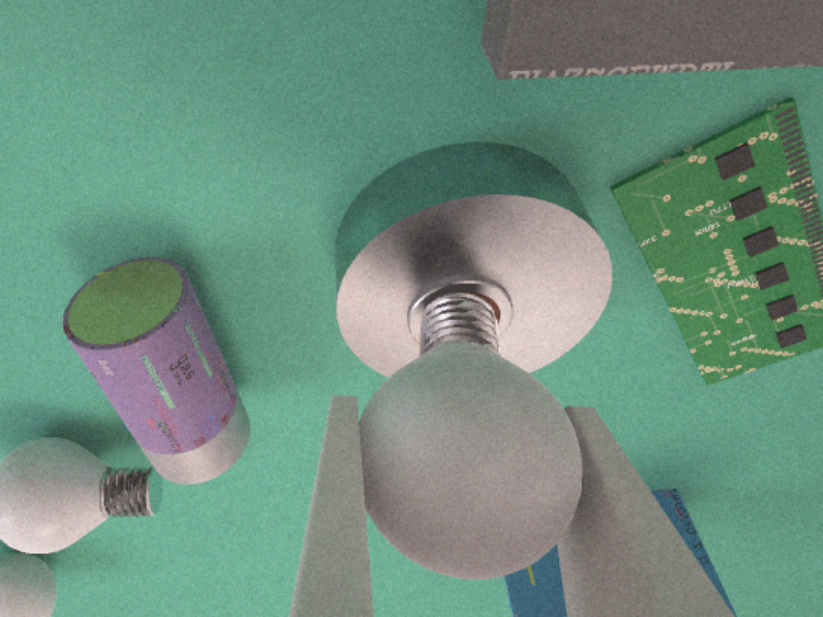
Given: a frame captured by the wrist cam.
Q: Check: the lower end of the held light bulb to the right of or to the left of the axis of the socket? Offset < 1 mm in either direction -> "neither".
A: neither
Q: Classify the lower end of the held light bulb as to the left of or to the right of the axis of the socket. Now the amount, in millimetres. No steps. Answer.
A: Left, 0.4 mm
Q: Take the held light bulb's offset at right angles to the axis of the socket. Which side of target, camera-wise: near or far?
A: Near.
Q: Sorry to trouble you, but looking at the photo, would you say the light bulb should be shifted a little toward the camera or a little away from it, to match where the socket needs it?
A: away
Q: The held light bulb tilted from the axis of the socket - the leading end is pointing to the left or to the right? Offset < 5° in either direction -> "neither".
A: Right
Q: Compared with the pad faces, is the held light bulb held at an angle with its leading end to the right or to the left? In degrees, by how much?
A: Right, 10°
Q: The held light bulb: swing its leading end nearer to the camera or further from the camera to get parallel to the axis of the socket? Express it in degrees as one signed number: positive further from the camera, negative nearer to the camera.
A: -8
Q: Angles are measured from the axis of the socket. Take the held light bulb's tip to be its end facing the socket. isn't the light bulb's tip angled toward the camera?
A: no
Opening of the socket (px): (460, 320)
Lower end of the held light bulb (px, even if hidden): (458, 320)
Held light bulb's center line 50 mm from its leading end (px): (463, 511)
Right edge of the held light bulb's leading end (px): (493, 315)
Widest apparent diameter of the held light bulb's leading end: 70 px
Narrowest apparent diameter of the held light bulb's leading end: 52 px
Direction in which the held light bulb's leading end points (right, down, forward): [0.19, -0.61, 0.77]
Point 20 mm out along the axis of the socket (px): (476, 387)
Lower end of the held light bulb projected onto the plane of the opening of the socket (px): (455, 308)
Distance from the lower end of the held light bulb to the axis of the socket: 4.3 mm
